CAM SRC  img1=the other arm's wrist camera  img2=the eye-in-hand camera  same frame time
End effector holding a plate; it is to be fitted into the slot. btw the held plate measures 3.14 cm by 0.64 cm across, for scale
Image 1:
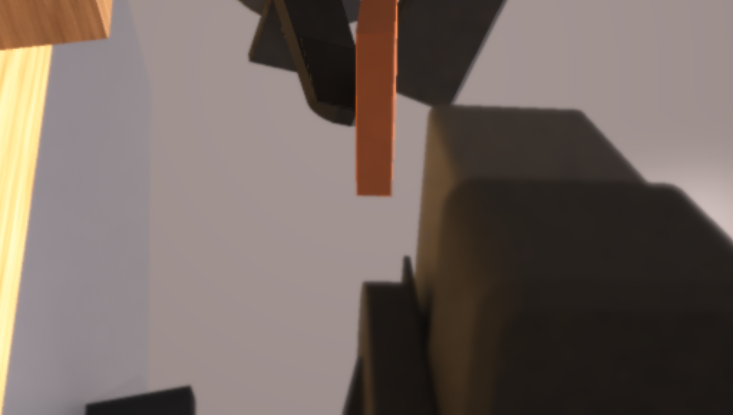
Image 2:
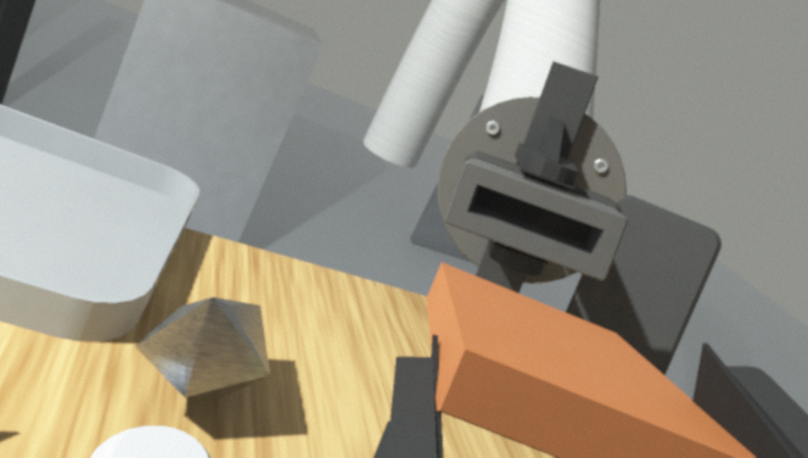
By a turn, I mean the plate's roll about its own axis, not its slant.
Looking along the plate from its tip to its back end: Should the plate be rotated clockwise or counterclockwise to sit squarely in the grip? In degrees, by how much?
Clockwise, 20.0 degrees

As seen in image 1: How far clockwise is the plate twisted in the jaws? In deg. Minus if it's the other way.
-20.0

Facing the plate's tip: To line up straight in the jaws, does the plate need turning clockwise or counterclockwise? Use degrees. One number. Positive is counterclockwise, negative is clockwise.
-20.0
